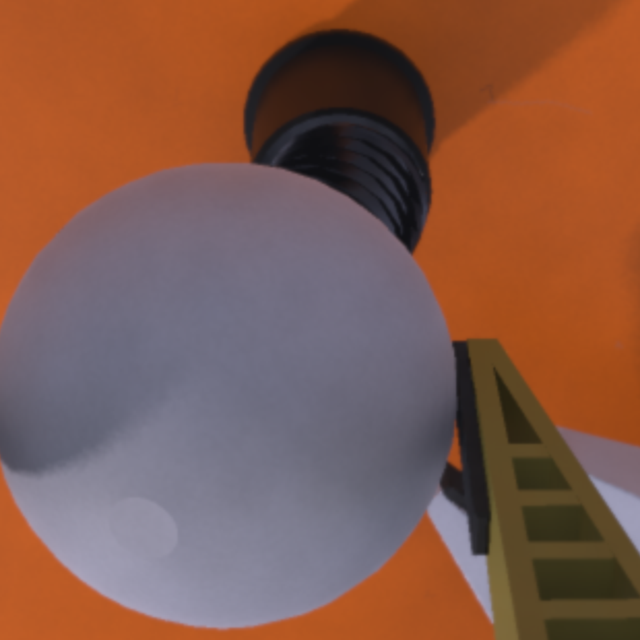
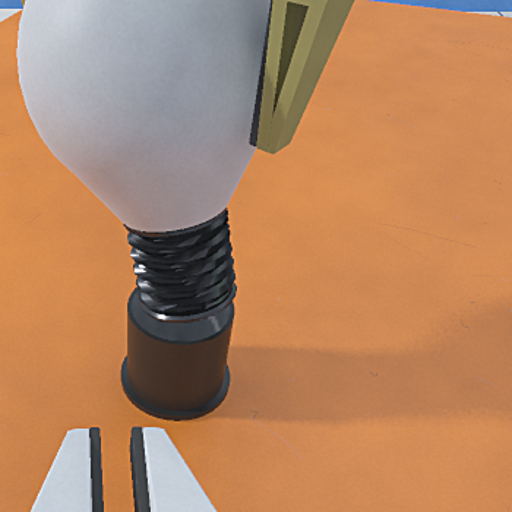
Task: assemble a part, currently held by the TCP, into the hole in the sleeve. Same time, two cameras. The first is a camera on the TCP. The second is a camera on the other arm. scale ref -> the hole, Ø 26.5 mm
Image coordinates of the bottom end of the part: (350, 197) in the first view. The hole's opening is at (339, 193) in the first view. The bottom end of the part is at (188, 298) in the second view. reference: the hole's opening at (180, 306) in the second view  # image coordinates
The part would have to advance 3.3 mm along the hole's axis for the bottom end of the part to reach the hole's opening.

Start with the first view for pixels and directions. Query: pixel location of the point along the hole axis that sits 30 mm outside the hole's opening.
(340, 285)
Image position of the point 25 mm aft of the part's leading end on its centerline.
(304, 269)
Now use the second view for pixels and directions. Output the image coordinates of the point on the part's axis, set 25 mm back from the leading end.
(174, 211)
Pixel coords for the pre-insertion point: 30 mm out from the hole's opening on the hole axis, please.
(188, 211)
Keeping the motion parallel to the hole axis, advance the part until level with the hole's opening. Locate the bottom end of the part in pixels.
(187, 307)
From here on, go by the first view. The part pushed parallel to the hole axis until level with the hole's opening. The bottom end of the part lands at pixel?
(349, 188)
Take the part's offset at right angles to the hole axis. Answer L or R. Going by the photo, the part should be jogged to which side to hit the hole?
L
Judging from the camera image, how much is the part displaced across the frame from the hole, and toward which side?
2 mm toward the right
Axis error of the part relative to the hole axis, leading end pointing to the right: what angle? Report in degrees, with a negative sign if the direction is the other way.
15
